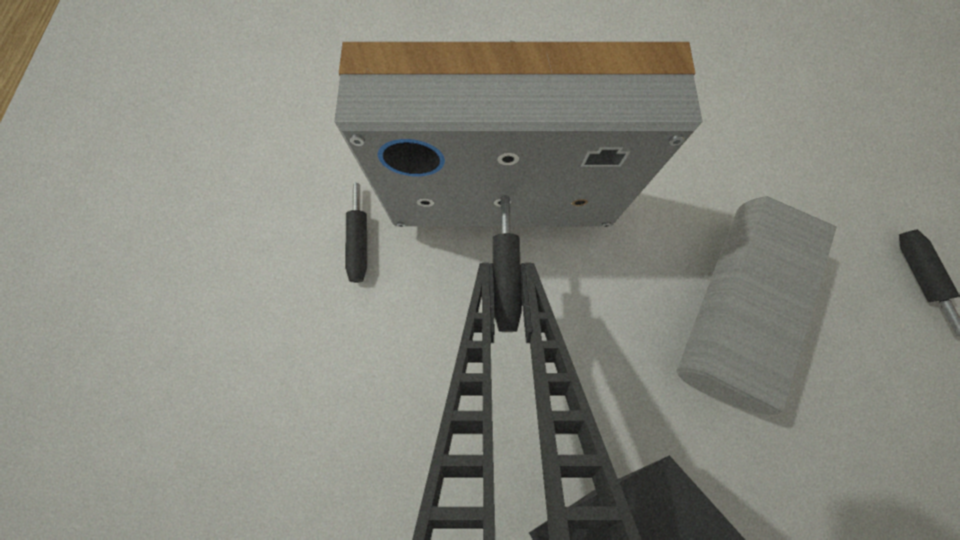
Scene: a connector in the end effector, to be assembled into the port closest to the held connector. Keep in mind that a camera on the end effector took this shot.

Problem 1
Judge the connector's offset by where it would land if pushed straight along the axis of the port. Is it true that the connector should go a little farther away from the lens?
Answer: Yes
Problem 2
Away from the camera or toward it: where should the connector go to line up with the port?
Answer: Away from it
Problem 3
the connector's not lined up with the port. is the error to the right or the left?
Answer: to the right
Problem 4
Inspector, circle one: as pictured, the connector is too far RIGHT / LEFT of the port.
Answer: Right
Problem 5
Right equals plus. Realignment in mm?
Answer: -1.1 mm
